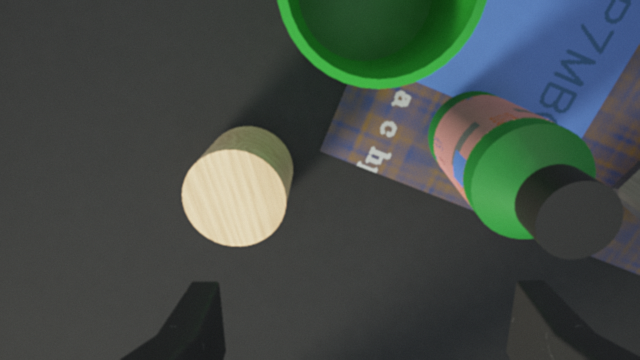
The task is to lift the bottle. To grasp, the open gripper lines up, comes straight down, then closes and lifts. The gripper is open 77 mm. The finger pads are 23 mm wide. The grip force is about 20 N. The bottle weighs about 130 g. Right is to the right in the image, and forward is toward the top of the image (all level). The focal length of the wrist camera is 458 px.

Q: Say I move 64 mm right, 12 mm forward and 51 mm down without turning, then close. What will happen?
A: It's held firmly, and lifts cleanly.
